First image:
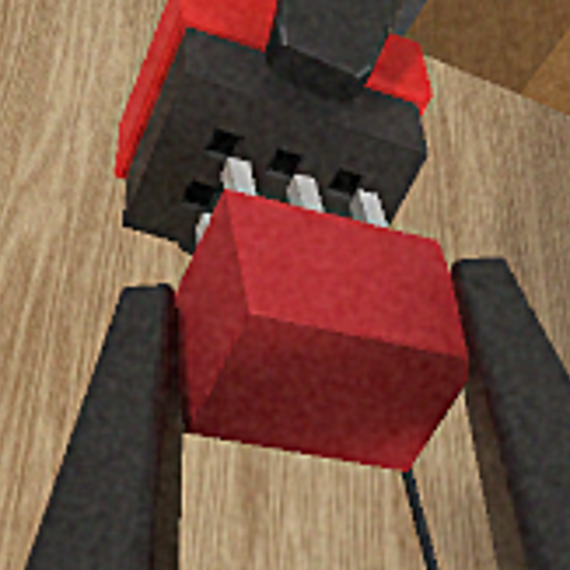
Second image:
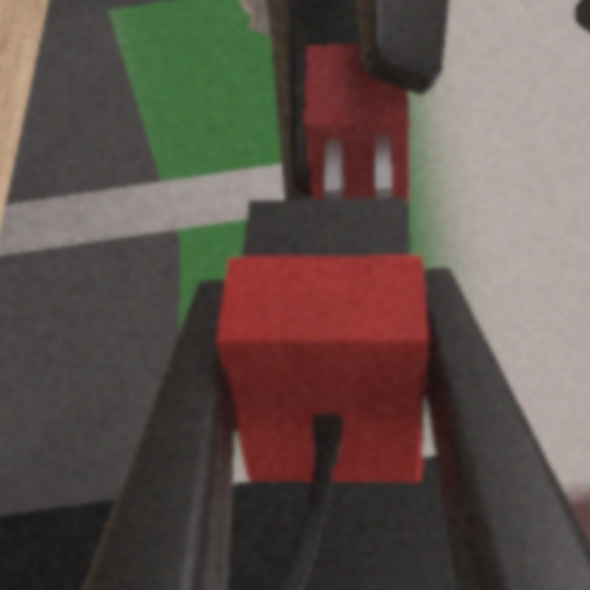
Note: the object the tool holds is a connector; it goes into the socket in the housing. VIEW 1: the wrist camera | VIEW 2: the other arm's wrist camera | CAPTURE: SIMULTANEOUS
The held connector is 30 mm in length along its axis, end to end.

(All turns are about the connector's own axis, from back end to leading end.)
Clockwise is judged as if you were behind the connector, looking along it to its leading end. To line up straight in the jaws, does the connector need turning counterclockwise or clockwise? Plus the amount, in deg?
27° counterclockwise
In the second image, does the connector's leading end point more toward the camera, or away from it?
Toward
